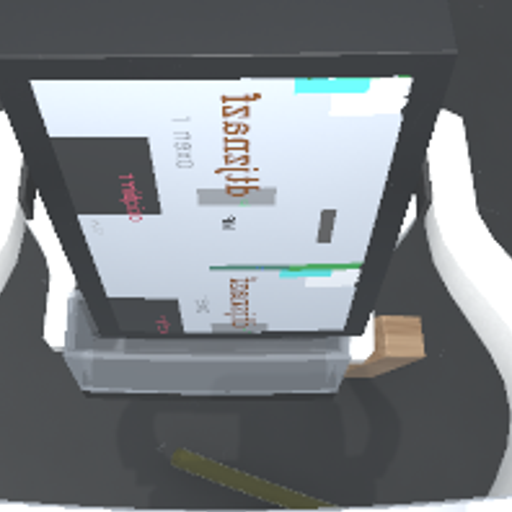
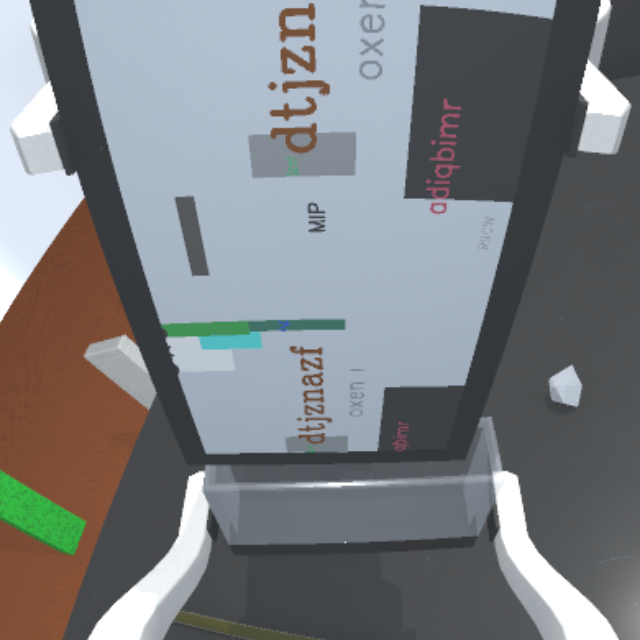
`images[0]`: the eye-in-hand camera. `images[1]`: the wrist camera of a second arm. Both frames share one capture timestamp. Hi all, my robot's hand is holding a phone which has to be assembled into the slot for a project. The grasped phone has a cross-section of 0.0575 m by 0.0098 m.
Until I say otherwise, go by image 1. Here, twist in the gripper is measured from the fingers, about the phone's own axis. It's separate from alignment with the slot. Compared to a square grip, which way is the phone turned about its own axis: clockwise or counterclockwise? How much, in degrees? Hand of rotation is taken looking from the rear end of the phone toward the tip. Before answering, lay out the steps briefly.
Across its tip, its midline runs from [102, 317] to [362, 315]
Square in the fingers, that would run from [102, 317] to [362, 315]
So it's rolled about 0°
Final answer: 0°
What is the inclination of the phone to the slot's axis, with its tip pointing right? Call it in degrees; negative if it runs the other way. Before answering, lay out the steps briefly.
Tip at [232, 318]
50 mm back along its center line: [228, 222]
If it were straight, that would be at [234, 223]
The difference has a component of 6.1 px left
At about 5.8 px/mm, that's 6.1 / 5.8 = 1.1 mm
Its rear end leans asin(1.1 / 50) = 1° that way, so its tip points right
Final answer: 1
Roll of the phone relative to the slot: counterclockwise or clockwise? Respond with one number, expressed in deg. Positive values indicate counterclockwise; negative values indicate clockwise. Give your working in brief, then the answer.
Across its tip, its midline runs from [102, 317] to [362, 315]
Matched to the slot, that would run from [102, 317] to [362, 315]
So it's rolled about 0°
Final answer: 0
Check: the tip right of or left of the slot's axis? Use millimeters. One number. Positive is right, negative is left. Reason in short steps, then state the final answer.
Tip at [232, 318], slot at [207, 325]
Gap along the axis ≈ 4.5 mm
Pushed straight in, it lands at [232, 324]
Its miss has a component of 25.2 px right
Scale that way ≈ 4.45 px/mm
Offset = 25.2 / 4.45 = 5.7 mm
Final answer: 5.7
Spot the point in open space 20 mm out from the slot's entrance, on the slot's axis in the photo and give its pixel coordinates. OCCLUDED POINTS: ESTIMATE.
[205, 295]
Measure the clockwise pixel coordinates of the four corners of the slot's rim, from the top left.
[77, 298], [337, 299], [340, 348], [73, 347]
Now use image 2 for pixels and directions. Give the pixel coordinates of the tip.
[325, 443]
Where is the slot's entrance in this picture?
[352, 453]
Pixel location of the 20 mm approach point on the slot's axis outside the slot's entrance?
[353, 398]
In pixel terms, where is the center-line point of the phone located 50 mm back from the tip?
[320, 256]
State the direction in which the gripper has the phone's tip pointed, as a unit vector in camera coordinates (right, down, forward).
[-0.01, 0.59, 0.80]
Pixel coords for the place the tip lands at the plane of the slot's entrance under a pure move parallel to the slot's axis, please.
[326, 455]
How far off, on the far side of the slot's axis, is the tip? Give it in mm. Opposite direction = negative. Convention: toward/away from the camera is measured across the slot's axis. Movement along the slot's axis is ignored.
-0.2
